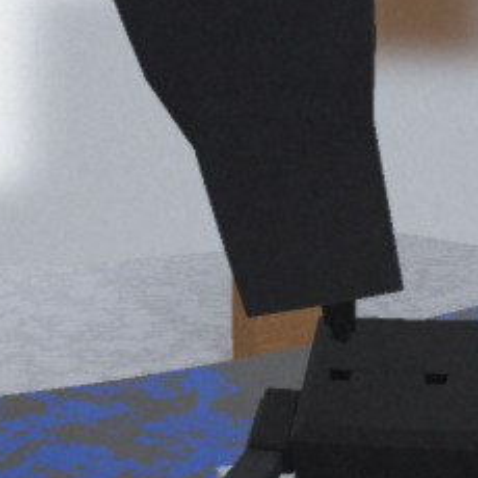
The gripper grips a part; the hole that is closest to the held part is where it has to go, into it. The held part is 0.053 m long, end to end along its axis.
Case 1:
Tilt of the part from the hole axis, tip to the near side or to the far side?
far side

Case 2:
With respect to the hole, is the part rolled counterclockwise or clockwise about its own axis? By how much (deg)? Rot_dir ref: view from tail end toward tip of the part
Unclear from this view: somewhere between 35.0 degrees clockwise and 3.0 degrees clockwise. I'd look again from closer, or from another side.

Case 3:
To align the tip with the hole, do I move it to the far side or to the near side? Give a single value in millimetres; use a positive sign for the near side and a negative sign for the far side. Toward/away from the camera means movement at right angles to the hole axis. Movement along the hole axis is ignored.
2.2

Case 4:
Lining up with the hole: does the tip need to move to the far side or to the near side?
near side

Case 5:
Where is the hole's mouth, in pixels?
(340, 374)

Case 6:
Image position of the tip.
(342, 339)

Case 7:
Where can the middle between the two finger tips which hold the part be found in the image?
(322, 259)

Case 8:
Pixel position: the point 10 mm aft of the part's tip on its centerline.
(339, 308)

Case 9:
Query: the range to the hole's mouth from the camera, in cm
13.6 cm

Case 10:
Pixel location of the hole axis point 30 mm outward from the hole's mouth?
(334, 236)

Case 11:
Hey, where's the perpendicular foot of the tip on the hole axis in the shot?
(339, 347)

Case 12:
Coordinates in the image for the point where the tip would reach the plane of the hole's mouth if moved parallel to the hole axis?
(343, 367)
